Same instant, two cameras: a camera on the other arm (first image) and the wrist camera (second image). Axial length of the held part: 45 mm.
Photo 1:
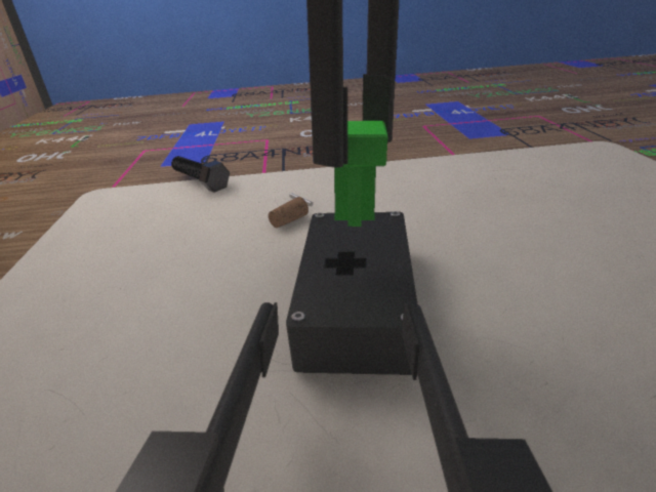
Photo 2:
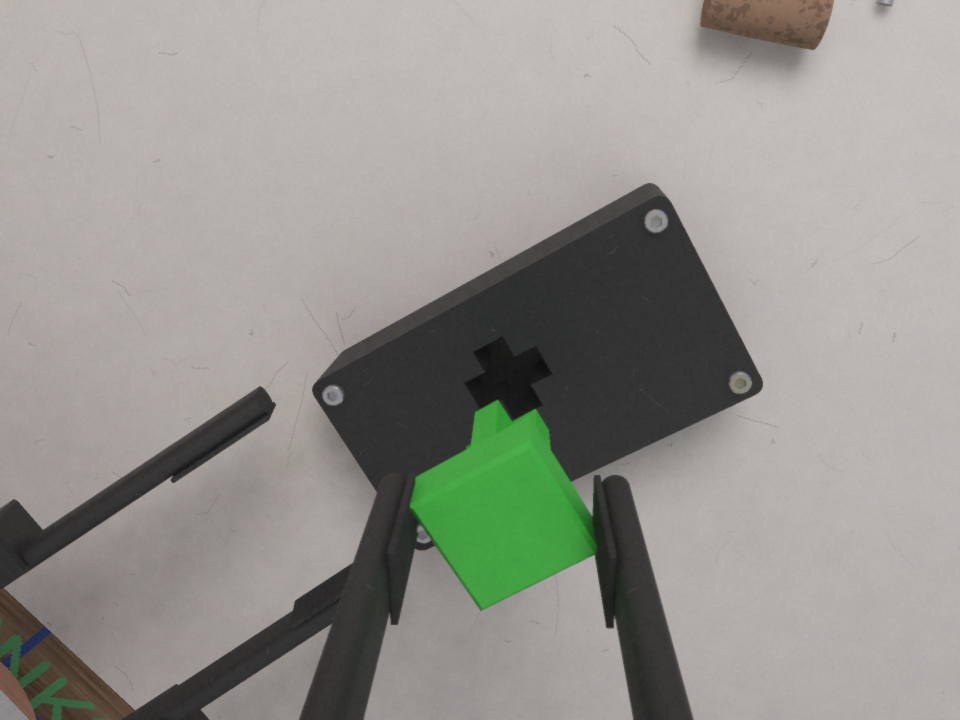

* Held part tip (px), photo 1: (354, 217)
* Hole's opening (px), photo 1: (345, 262)
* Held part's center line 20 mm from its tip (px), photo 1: (354, 179)
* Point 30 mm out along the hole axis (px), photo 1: (343, 212)
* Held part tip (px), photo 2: (507, 438)
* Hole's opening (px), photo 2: (507, 379)
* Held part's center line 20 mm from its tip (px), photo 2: (506, 474)
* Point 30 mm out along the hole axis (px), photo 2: (498, 420)
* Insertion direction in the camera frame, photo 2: [0.10, -0.31, 0.95]
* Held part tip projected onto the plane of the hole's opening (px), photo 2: (514, 398)
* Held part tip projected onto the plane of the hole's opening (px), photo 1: (356, 263)

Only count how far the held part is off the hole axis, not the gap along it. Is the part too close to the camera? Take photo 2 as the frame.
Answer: No.

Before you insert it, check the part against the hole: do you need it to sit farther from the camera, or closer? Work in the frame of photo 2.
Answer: Closer

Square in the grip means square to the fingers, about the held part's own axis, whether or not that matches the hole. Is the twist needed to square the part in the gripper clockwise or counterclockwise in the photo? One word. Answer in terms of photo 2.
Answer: clockwise

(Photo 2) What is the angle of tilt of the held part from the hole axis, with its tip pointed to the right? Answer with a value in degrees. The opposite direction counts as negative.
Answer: -3.4

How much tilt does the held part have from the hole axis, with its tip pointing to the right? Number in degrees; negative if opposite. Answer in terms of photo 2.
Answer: -3.4

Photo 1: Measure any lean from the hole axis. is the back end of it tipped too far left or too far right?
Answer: right

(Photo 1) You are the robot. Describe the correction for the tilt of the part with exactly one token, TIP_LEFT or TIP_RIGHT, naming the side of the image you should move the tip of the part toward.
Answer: TIP_RIGHT

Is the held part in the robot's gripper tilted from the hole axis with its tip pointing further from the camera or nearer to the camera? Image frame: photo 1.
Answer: Nearer

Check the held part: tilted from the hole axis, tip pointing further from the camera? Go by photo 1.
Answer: No
